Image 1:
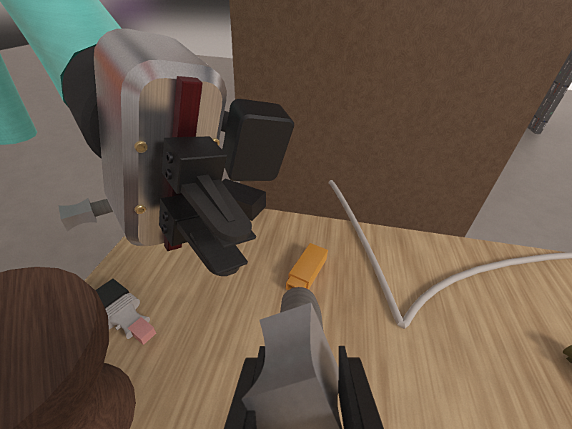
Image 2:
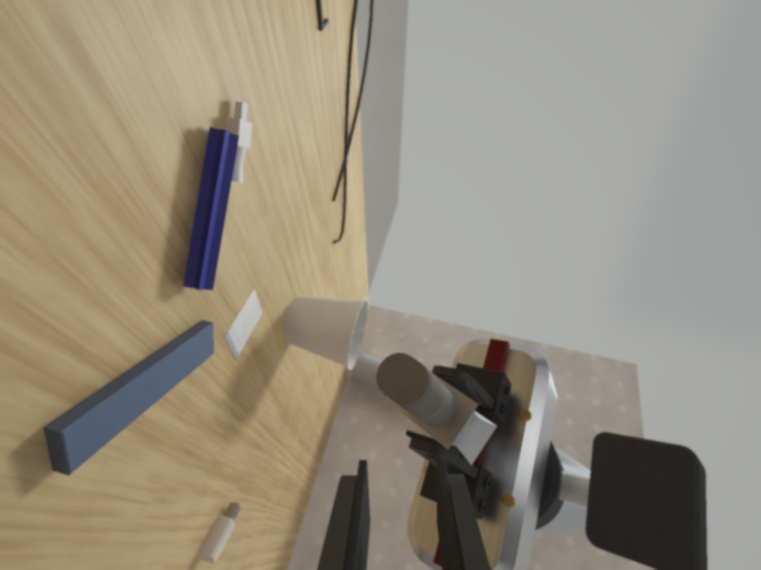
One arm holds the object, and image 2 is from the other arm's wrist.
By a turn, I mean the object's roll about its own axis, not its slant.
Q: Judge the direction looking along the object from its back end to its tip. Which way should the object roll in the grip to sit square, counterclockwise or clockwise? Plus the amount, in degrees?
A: Clockwise, 20 deg
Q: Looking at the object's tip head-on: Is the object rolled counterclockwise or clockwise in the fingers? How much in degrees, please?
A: Clockwise, 20 deg
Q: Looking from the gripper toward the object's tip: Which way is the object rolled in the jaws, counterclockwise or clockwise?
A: Counterclockwise
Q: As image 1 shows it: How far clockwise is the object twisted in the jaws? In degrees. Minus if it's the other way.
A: -20
